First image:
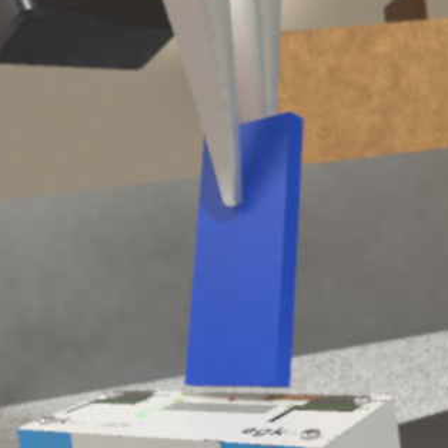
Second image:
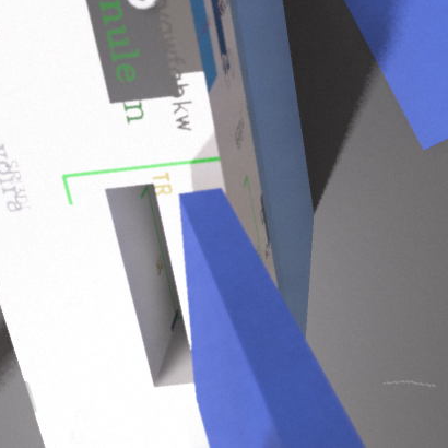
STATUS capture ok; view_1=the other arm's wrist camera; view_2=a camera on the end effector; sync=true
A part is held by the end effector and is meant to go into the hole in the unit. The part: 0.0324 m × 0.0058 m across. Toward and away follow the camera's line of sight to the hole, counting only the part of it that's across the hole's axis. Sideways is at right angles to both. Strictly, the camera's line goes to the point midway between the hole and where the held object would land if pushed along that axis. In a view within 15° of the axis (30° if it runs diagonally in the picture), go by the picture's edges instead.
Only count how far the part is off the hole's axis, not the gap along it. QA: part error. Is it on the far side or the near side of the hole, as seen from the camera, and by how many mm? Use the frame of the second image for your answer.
Near side, 3.7 mm

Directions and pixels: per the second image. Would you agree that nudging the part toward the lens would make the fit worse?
Yes

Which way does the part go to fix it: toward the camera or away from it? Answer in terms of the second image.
Away from the camera, 3.7 mm.

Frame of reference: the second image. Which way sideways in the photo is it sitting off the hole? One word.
right

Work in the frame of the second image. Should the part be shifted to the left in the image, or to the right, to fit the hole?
It should be shifted to the left.

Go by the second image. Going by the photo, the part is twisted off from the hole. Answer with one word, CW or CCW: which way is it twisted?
CW

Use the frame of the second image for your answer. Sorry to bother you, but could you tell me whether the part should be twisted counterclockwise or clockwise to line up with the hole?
Counterclockwise

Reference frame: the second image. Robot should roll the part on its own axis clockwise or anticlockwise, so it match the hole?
anticlockwise

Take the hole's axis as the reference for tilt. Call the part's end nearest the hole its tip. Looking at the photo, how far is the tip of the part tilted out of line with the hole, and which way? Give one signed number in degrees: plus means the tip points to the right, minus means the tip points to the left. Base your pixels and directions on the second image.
-17°

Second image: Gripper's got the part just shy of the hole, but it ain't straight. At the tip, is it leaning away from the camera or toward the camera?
Away

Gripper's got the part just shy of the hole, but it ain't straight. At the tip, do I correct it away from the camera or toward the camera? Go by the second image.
Toward

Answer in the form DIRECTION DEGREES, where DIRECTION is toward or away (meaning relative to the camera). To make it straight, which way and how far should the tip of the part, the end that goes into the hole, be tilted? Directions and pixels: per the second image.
toward 9
